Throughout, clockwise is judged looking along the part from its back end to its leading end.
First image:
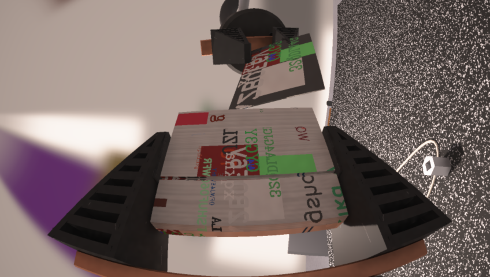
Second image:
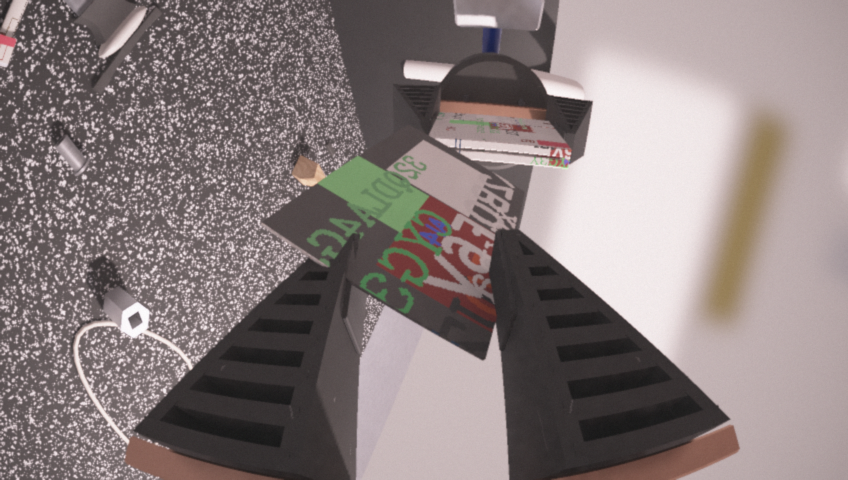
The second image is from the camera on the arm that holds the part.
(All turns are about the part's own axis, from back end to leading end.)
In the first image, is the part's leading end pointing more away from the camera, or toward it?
Toward
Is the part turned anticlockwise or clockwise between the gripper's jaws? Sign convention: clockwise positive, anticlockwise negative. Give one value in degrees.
26
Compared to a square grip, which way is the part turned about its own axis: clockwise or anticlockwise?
Clockwise
